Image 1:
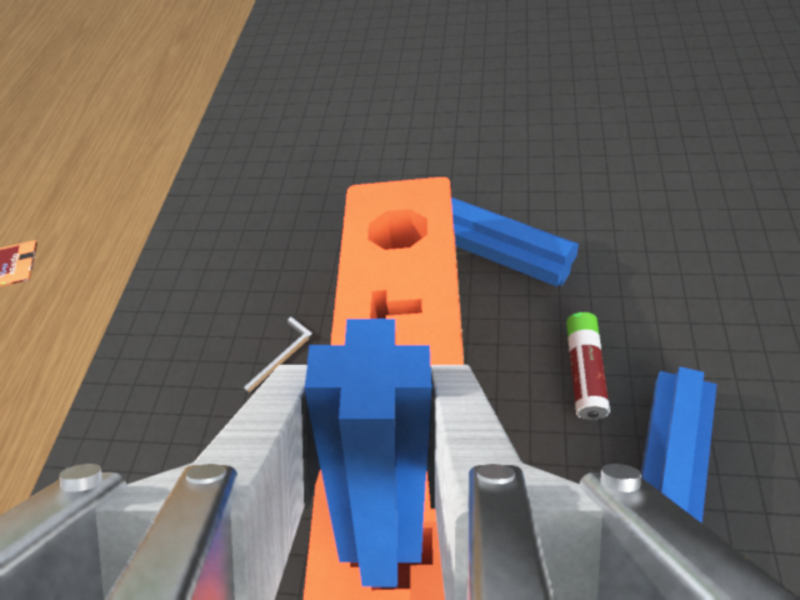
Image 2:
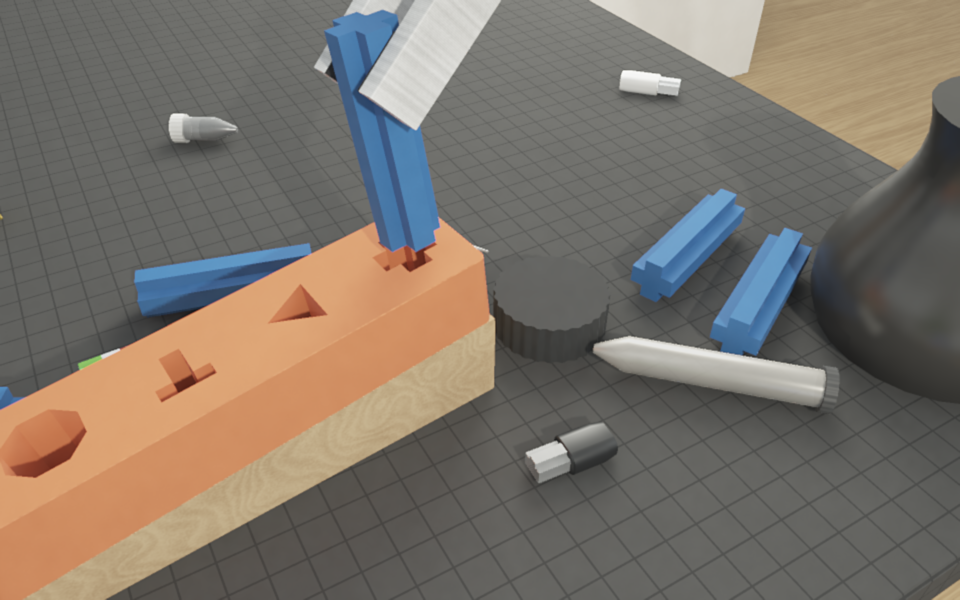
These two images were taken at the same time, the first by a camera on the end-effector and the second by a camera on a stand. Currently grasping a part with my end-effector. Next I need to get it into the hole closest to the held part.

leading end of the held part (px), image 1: [380, 545]
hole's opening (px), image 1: [391, 547]
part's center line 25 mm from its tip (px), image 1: [378, 507]
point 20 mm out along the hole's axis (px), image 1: [382, 518]
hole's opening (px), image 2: [404, 251]
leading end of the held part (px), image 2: [410, 235]
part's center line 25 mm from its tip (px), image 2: [397, 180]
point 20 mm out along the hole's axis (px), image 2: [397, 212]
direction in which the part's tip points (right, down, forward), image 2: [0.14, 0.78, 0.61]
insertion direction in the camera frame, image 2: [0.08, 0.71, 0.69]
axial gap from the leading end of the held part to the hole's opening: 8 mm
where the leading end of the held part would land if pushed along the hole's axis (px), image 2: [413, 250]
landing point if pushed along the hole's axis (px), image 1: [384, 556]

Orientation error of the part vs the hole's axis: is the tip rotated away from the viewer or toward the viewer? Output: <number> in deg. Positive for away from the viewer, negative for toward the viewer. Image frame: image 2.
-6.5

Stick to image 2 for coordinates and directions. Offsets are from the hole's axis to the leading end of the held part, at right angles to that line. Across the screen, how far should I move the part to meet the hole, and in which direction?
3 mm to the left

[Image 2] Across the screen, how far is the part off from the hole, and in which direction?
3 mm to the right

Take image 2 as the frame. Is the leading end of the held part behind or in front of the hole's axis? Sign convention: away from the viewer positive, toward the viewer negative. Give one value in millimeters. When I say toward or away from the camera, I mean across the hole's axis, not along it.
-1

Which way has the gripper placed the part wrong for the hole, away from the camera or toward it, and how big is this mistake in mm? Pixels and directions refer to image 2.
Toward the camera, 1 mm.

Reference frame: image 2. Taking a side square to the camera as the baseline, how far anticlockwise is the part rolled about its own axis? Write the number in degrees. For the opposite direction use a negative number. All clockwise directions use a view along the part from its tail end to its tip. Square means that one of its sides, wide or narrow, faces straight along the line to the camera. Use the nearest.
25.1

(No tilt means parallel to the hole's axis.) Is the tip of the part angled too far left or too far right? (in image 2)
Too far right

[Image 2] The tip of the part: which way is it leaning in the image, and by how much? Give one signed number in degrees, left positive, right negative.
-2.1°

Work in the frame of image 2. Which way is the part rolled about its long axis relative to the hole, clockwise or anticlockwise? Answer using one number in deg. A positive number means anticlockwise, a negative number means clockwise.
0.4

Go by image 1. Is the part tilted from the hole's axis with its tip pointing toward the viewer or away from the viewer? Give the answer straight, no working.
away

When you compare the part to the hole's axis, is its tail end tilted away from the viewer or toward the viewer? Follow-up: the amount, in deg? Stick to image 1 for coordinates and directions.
3.2° toward
